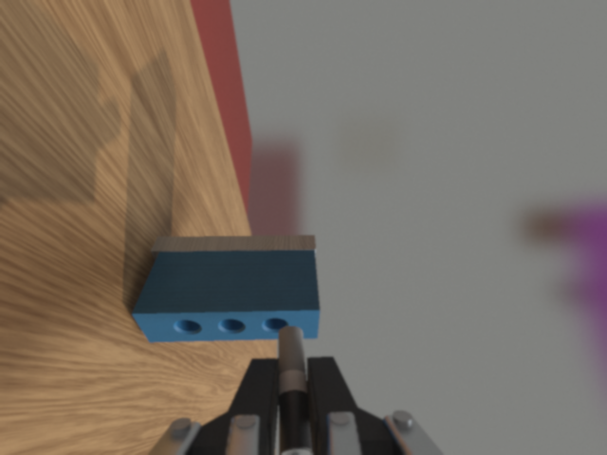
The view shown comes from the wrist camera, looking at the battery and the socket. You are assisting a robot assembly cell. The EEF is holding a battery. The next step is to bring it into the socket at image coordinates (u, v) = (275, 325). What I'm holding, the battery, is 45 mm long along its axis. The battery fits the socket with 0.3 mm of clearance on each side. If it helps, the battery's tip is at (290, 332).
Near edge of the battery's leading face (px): (290, 325)
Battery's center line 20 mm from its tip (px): (292, 379)
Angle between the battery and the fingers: 38°
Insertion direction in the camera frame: [-0.04, -0.66, 0.75]
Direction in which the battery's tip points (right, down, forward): [-0.07, -0.59, 0.80]

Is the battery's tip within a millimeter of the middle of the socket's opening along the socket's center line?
No
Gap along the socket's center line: 12 mm
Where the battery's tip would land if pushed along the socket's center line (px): (290, 308)

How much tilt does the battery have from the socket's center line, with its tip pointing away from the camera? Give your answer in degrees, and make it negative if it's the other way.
5

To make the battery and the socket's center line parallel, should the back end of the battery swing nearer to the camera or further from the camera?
Further

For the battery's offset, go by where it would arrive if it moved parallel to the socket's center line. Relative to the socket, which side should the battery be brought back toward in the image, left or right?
Left

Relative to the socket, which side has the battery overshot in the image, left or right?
Right

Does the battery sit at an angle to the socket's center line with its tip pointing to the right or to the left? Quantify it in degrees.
2° left

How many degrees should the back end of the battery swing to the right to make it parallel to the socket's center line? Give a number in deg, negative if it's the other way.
-2

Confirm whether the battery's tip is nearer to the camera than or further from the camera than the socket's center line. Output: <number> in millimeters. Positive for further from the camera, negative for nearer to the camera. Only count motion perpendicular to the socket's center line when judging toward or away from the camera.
-14

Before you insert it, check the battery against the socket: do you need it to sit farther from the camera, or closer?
Farther
